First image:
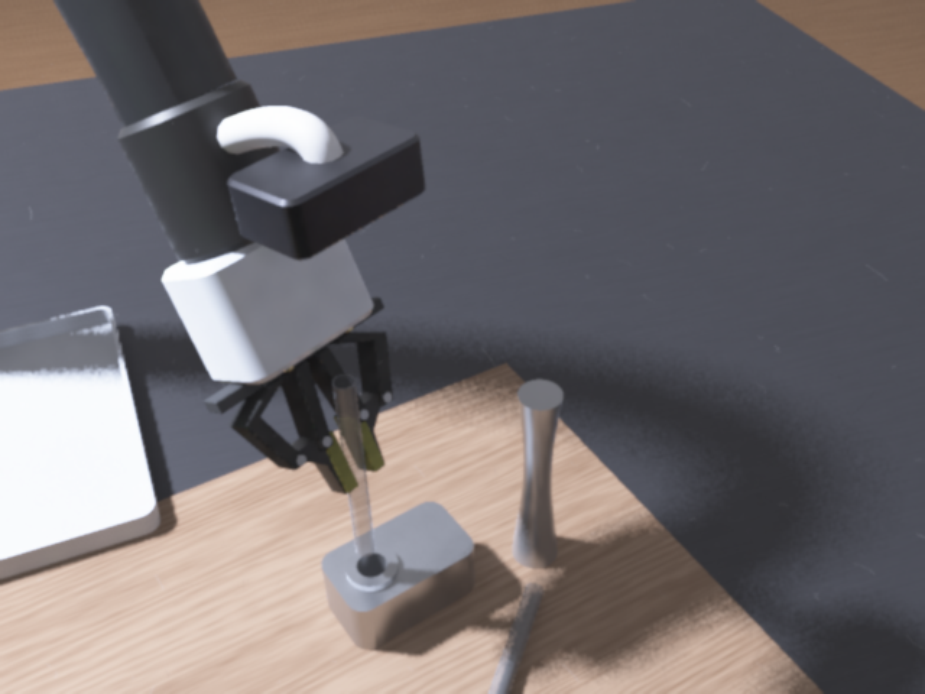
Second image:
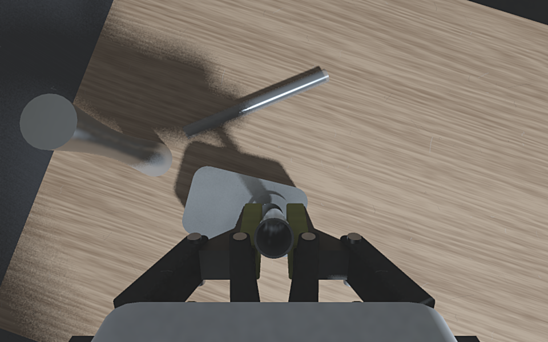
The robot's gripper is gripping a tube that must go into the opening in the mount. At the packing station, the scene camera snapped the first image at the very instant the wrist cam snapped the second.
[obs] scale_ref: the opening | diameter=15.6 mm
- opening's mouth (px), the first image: (371, 565)
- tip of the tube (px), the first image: (365, 548)
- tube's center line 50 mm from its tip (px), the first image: (356, 479)
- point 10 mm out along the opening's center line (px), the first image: (370, 552)
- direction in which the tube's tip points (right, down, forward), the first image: [0.02, 0.77, 0.63]
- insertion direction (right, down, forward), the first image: [0.02, 0.77, 0.63]
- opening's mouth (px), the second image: (270, 215)
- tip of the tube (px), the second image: (274, 217)
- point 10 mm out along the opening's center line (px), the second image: (270, 216)
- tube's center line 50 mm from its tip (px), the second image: (274, 222)
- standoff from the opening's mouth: 1.51 cm
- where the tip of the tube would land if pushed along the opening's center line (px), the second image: (274, 216)
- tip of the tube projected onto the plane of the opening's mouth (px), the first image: (368, 568)
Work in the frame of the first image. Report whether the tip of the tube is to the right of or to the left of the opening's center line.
left
